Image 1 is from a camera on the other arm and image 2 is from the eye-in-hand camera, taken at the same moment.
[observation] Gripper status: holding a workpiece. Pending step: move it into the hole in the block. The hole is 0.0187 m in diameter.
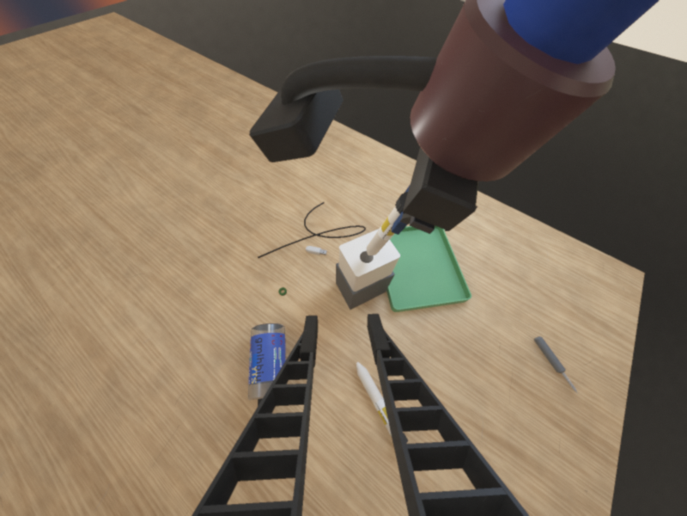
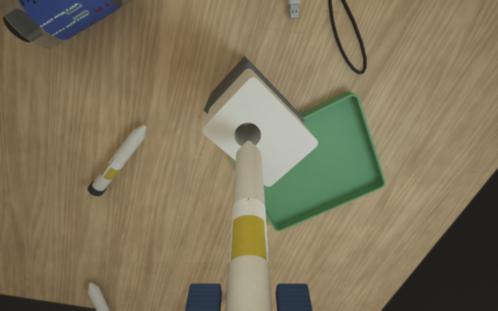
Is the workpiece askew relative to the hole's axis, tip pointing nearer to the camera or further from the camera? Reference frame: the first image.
Further

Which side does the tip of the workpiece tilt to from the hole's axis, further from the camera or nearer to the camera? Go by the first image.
Further

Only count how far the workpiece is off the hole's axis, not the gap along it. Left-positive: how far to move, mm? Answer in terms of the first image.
2 mm

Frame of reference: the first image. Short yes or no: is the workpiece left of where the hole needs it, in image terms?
No
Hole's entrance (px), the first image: (366, 256)
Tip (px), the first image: (368, 253)
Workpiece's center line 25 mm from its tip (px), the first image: (375, 246)
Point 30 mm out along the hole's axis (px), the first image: (369, 245)
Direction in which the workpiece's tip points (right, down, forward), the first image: [-0.20, 0.36, 0.91]
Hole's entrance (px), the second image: (247, 135)
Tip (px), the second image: (248, 143)
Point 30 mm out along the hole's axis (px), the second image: (250, 153)
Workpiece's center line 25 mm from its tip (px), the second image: (248, 166)
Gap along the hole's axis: 9 mm
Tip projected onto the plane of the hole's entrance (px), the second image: (248, 138)
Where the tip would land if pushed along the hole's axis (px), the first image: (368, 257)

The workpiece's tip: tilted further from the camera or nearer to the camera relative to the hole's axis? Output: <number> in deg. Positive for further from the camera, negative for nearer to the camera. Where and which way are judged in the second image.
-11.0

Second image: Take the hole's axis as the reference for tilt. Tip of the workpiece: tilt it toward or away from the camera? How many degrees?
Away, 11.0°

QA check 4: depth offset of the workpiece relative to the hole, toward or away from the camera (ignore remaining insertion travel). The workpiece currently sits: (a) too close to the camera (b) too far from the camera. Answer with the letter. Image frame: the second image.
b
